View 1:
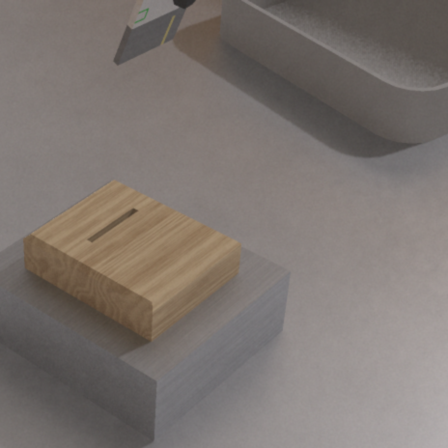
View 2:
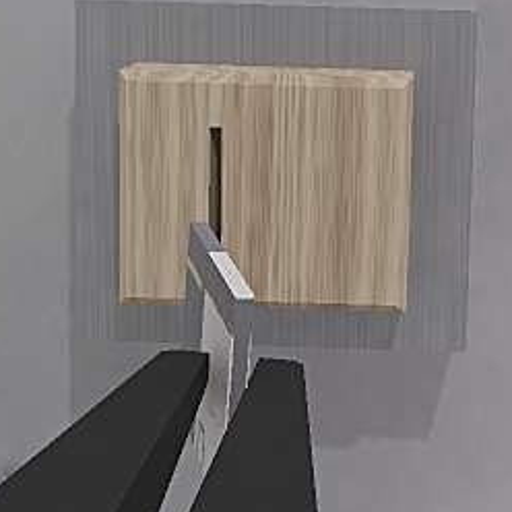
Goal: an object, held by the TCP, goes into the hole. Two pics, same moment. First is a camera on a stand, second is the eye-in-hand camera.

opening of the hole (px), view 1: (113, 224)
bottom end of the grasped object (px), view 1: (143, 50)
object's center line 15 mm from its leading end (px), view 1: (158, 12)
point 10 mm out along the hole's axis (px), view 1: (113, 201)
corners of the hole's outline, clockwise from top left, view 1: (86, 239), (133, 207), (138, 210), (91, 242)
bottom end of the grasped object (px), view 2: (191, 309)
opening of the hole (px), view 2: (215, 188)
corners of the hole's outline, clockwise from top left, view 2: (209, 126), (222, 127), (221, 249), (208, 249)
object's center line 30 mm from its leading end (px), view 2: (233, 399)
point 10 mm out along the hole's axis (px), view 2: (204, 200)
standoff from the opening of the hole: 70.5 mm
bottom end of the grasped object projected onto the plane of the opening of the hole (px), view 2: (273, 191)
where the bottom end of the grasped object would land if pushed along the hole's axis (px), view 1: (137, 238)

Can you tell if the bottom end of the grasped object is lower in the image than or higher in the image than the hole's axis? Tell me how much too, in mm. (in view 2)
lower, 0.5 mm

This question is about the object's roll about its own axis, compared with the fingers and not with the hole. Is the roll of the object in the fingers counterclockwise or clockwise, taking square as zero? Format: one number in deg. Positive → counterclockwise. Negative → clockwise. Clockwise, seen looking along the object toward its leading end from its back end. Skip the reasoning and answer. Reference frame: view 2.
0.2

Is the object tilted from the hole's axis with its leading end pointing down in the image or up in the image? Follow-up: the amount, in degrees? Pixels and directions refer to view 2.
up, 0.9°

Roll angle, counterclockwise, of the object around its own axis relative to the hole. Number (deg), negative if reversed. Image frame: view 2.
-3.7

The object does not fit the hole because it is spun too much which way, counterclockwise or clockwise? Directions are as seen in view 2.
clockwise

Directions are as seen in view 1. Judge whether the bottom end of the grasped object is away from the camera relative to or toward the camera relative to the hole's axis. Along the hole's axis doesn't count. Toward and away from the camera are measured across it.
toward

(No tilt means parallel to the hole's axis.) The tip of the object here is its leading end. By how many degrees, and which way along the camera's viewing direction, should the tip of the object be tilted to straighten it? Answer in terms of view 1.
14.1° toward the camera

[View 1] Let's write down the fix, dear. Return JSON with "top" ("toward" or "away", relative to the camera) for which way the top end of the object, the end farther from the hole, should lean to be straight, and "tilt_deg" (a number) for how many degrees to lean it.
{"top": "away", "tilt_deg": 14.1}
